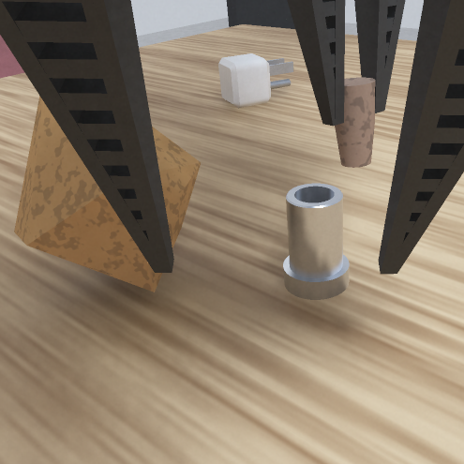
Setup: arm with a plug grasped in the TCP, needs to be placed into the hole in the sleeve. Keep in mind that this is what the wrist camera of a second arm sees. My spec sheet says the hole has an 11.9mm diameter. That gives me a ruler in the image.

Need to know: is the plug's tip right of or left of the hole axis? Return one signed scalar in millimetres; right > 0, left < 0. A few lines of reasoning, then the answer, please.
Tip at [356, 162], hole at [314, 194]
Gap along the axis ≈ 7.4 mm
Pushed straight in, it lands at [355, 185]
Its miss has a component of 41.4 px right
Scale that way ≈ 3.35 px/mm
Offset = 41.4 / 3.35 = 12.4 mm
Final answer: 12.4
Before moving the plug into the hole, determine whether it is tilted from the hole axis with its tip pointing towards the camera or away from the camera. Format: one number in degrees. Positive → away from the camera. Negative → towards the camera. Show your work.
If it were straight, the plug would be seen about 69° from end-on
It's seen about 72° from end-on
Its tail end leans 72 - 69 = 3° away from the camera, so its tip points towards the camera
Final answer: -3
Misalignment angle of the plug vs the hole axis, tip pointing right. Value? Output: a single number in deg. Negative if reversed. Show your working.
Tip at [356, 162]
20 mm back along its center line: [353, 93]
If it were straight, that would be at [357, 94]
The difference has a component of 3.7 px left
At about 3.61 px/mm, that's 3.7 / 3.61 = 1.0 mm
Its tail end leans asin(1.0 / 20) = 3° that way, so its tip points right
Final answer: 3
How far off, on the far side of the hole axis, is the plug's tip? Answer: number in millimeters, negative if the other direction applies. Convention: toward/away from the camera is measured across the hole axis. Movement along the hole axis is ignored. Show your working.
Tip at [356, 162], hole at [314, 194]
Gap along the axis ≈ 7.4 mm
Pushed straight in, it lands at [355, 185]
Its miss has a component of 8.0 px away from the camera
Scale that way ≈ 1.38 px/mm
Offset = 8.0 / 1.38 = 5.8 mm
Final answer: 5.8
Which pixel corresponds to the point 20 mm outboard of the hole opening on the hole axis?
[312, 128]
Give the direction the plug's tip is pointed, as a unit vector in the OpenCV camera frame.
[0.09, 0.88, 0.47]
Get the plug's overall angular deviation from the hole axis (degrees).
5°
